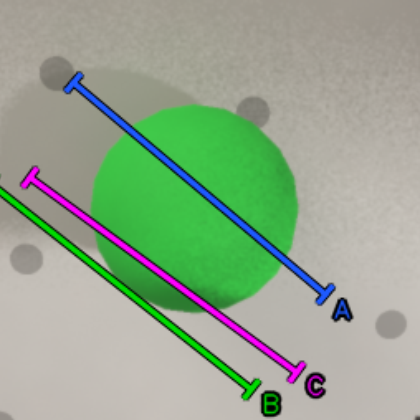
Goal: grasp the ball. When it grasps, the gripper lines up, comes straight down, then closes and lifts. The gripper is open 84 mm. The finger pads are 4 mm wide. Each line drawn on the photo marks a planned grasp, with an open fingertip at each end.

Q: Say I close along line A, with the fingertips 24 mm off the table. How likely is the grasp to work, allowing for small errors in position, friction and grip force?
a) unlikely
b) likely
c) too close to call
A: b
